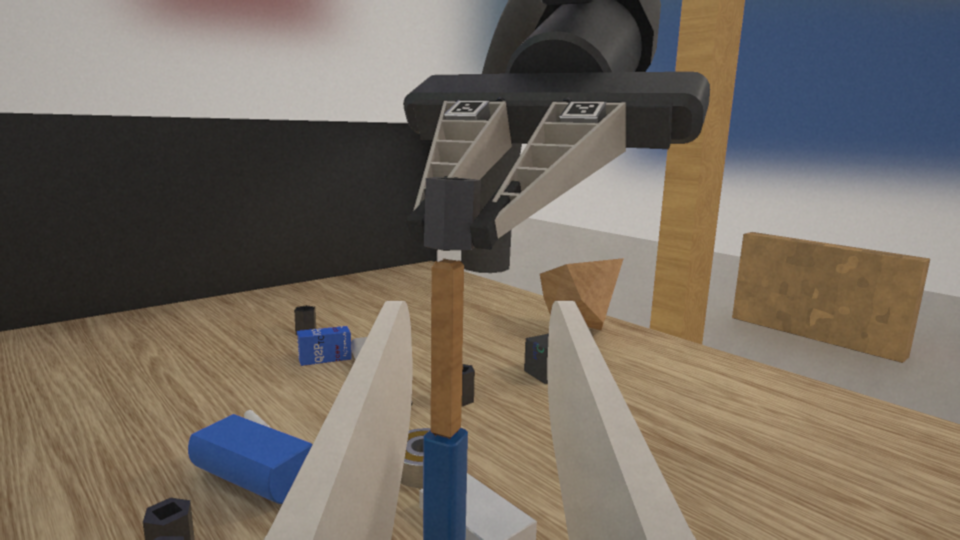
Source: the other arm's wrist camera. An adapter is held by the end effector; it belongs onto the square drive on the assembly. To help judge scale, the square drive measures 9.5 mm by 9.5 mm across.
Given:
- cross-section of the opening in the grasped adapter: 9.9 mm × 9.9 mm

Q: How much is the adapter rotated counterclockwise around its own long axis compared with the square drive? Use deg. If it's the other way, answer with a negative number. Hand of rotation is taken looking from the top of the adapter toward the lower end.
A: 11
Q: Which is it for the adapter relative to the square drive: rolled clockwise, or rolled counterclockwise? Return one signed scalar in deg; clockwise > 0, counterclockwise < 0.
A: -11
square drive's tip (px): (448, 261)
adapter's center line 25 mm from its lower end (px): (453, 179)
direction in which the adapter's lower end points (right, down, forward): [-0.05, 0.98, 0.21]
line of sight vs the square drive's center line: 77 degrees
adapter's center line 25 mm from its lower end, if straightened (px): (452, 180)
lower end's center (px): (451, 246)
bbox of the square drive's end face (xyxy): [433, 257, 461, 264]
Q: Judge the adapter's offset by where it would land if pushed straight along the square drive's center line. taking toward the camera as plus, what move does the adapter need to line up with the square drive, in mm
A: +3.7 mm
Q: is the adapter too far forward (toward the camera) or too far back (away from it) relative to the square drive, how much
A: too far back, 3.7 mm
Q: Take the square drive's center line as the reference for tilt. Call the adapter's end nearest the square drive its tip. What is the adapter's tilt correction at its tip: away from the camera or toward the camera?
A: The tip needs 2° away from the camera.
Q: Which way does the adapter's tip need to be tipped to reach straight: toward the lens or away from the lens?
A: Away from the lens, by 2°.
